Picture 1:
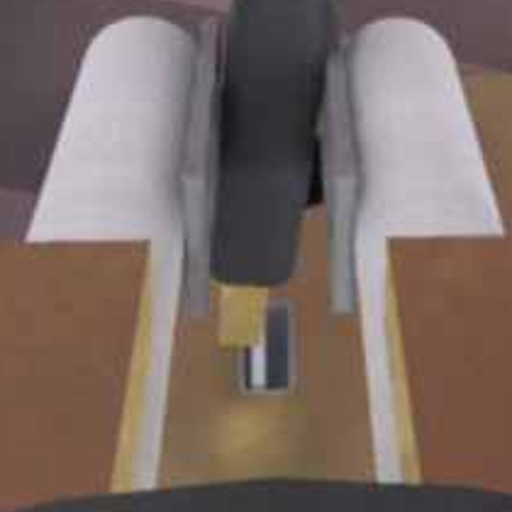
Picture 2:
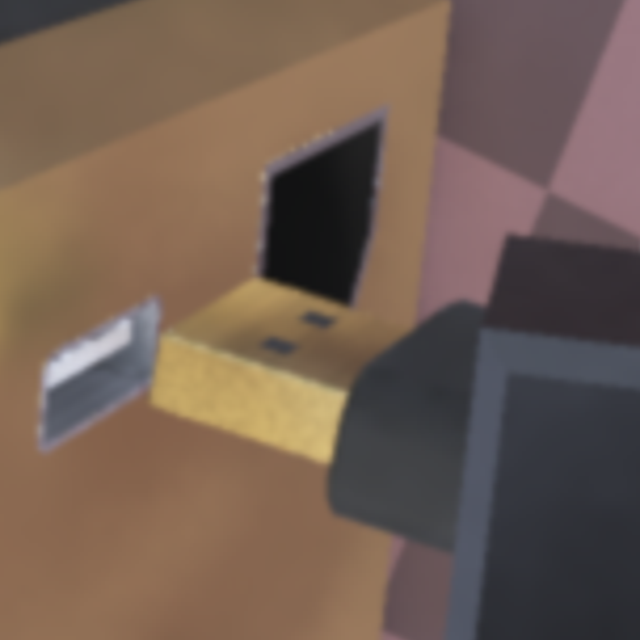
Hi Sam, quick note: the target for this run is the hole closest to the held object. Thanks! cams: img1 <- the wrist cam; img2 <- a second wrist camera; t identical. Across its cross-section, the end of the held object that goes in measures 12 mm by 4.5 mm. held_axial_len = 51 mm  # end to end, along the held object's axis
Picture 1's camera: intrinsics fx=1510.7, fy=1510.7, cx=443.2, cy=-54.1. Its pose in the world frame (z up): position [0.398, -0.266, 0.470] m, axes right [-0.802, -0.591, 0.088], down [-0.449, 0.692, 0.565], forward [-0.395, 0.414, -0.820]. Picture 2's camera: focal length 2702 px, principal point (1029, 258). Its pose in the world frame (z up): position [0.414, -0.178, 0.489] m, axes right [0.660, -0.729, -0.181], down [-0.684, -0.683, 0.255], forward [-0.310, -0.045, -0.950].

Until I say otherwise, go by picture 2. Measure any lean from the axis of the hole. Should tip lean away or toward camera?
away
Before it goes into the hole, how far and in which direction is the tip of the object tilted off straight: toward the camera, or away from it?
3° toward the camera
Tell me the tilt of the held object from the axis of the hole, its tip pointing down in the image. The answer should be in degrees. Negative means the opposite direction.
-5
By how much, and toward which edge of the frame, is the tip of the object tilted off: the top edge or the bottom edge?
5° toward the top edge
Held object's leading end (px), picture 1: (240, 306)
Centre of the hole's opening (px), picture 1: (266, 345)
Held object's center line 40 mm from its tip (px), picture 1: (278, 24)
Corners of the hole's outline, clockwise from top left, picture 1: (245, 304), (288, 303), (289, 389), (242, 390)
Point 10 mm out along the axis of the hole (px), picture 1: (266, 284)
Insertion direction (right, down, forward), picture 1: [-0.07, 0.82, 0.56]
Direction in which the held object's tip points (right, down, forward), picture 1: [-0.17, 0.83, 0.54]
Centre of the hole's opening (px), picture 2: (101, 371)
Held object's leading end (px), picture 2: (201, 338)
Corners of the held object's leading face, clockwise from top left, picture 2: (158, 332), (253, 275), (240, 343), (145, 405)
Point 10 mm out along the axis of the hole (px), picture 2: (262, 409)
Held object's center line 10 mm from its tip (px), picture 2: (361, 390)
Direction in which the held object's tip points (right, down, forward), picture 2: [-0.95, -0.30, 0.09]
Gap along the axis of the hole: 5 mm
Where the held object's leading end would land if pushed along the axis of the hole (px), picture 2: (115, 318)
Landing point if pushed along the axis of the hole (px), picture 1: (240, 338)
